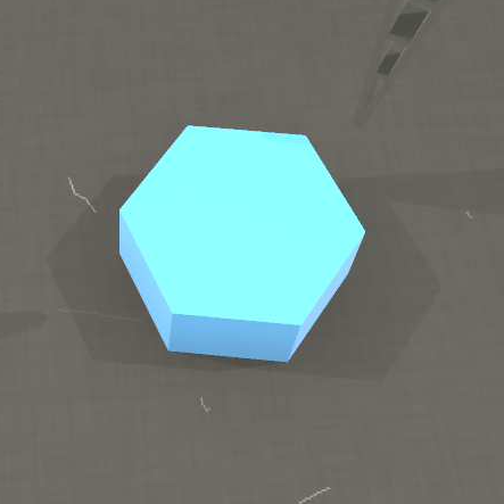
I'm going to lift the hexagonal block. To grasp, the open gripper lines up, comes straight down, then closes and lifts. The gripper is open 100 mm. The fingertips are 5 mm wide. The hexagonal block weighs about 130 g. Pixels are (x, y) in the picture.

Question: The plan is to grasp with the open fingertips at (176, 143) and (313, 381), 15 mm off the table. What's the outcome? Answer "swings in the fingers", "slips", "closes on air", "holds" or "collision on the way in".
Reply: holds
